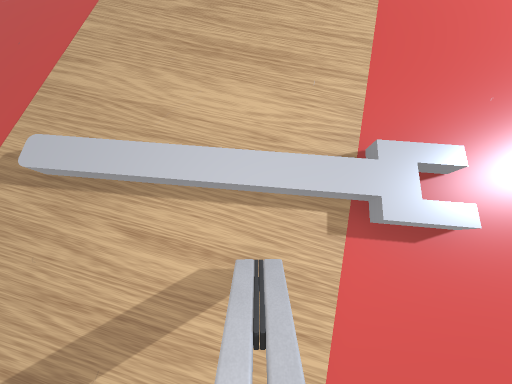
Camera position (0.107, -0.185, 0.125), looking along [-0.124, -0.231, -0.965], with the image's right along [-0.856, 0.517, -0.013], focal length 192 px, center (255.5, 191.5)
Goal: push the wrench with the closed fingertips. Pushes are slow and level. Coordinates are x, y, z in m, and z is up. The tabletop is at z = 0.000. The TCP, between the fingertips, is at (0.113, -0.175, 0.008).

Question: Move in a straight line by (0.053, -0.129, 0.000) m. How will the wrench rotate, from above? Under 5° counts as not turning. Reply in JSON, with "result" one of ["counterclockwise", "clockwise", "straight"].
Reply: {"result": "clockwise"}

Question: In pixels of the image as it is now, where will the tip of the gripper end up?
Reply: (96, 137)

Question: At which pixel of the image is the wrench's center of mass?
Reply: (258, 171)

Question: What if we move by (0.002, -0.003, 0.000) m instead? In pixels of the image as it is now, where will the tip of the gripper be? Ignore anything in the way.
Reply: (252, 262)
